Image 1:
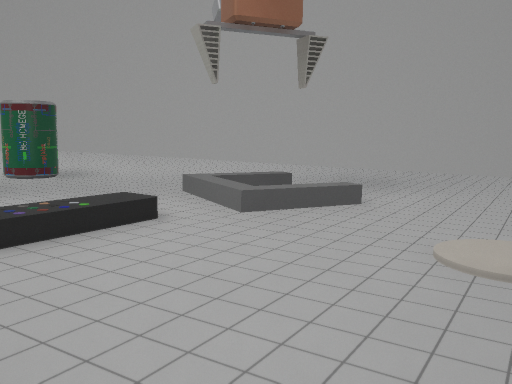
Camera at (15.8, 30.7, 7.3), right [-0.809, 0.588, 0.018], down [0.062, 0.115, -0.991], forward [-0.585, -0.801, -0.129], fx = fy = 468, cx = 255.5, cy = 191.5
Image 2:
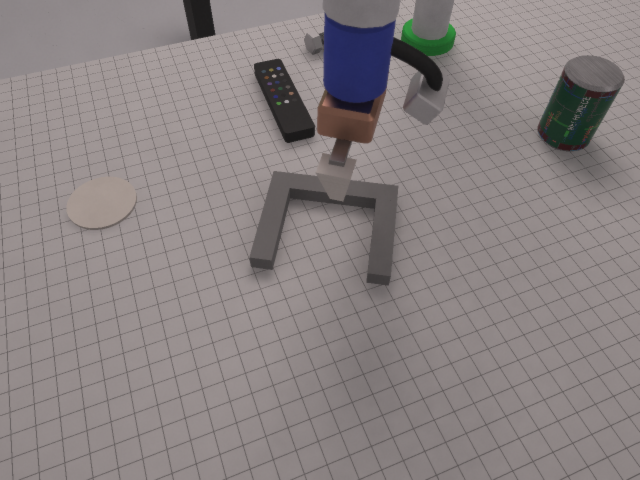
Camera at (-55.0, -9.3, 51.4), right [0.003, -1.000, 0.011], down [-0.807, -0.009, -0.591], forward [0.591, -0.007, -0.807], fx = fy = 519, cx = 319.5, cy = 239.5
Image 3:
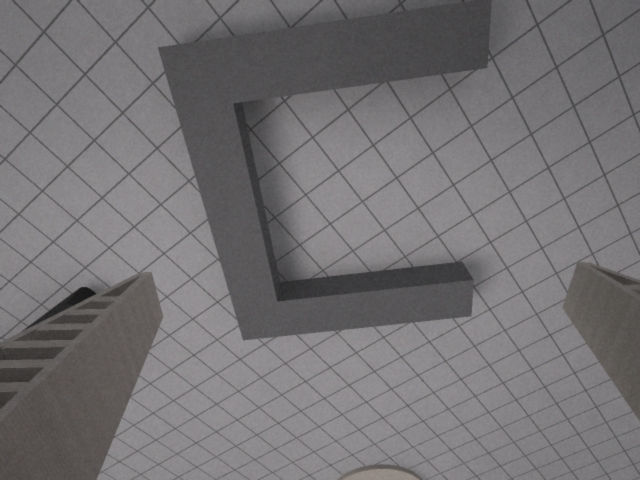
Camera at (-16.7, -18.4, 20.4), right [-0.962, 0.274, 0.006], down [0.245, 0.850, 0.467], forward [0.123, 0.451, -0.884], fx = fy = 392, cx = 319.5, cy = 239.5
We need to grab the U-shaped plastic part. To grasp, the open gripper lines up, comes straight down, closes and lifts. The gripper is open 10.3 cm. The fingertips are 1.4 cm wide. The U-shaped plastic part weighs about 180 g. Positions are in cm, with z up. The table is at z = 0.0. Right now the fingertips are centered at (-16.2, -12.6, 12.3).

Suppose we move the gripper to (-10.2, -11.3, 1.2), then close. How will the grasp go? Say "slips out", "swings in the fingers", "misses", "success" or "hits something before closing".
success

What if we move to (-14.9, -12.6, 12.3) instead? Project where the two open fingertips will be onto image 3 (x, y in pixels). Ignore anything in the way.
(110, 306) and (515, 297)

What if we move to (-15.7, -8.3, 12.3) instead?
(208, 409) and (548, 401)
